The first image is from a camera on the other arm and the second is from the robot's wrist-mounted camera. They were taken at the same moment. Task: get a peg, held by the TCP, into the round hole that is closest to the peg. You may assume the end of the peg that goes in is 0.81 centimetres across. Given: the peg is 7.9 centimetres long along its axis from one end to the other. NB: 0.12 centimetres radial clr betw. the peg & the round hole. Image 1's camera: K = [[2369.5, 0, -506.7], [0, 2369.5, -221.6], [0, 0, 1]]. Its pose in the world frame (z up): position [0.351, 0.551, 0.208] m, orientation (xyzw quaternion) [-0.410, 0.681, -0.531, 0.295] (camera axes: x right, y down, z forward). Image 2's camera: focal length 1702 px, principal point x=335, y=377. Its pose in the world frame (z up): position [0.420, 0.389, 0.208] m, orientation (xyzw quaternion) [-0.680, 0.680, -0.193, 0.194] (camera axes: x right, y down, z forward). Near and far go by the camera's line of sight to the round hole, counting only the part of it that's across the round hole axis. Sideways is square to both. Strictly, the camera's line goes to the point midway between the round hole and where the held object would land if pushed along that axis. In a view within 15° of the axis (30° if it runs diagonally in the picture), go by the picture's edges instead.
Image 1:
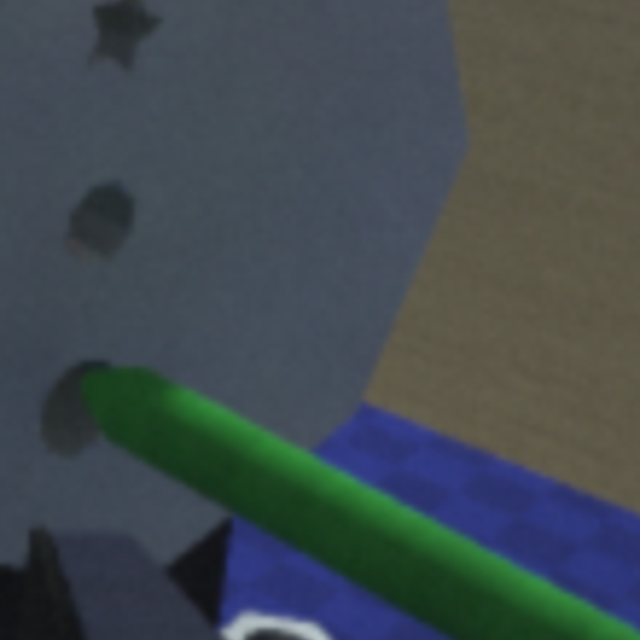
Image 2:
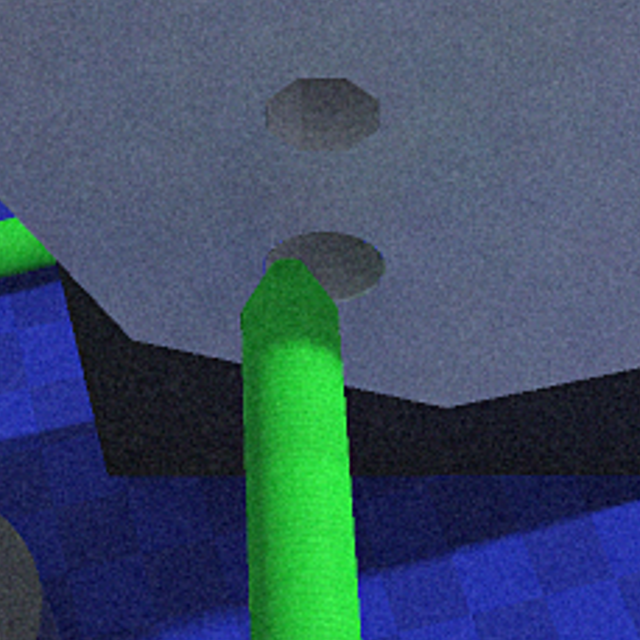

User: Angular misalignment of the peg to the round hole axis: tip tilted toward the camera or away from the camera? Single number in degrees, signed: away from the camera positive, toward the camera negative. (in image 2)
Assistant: 1.9

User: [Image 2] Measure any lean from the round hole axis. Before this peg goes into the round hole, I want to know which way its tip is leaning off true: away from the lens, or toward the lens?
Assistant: Away from the lens

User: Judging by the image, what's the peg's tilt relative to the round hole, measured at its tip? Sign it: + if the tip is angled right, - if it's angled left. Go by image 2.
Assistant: -3.1°

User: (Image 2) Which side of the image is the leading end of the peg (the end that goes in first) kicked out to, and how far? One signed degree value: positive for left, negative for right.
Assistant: 3.1°

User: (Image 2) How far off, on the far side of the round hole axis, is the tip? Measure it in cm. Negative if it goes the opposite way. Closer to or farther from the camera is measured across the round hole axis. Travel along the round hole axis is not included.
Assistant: -0.56

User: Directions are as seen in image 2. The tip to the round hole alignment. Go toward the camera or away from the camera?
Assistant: away

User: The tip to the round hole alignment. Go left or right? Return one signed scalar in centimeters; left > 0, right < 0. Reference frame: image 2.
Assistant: -0.32

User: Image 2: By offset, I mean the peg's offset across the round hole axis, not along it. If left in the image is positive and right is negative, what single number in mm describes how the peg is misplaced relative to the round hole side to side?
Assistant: +3.2 mm
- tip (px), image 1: x=91, y=384
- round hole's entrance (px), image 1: x=80, y=409
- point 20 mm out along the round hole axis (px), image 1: x=228, y=508
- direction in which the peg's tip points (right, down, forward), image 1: [-0.54, -0.21, 0.82]
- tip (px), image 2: x=287, y=269
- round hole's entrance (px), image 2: x=324, y=268
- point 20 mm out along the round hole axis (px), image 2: x=323, y=468
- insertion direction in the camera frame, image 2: [0.00, -0.85, 0.53]
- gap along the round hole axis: 0.40 cm
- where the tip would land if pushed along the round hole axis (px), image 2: x=288, y=230
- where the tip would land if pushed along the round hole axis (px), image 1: x=63, y=365

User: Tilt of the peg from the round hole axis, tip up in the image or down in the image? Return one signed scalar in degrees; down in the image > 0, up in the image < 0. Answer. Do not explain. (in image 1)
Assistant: 3.4
